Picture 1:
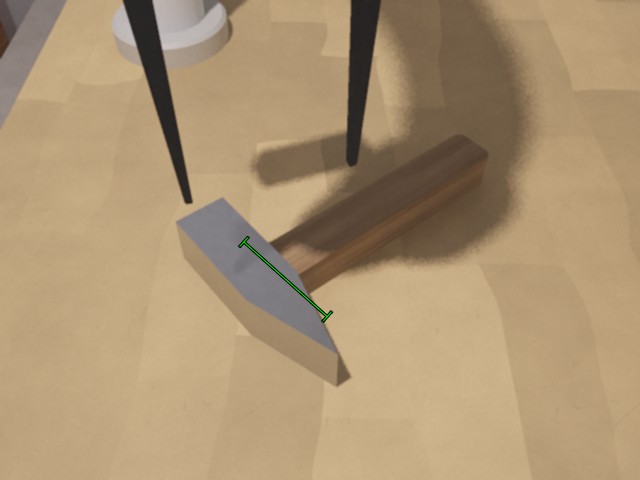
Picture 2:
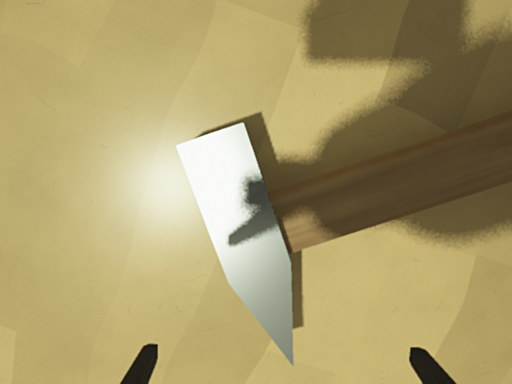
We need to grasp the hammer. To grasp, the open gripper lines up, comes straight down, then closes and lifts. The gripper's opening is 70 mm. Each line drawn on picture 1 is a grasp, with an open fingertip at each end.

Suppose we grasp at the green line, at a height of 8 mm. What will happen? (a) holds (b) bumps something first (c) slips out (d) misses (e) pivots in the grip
b
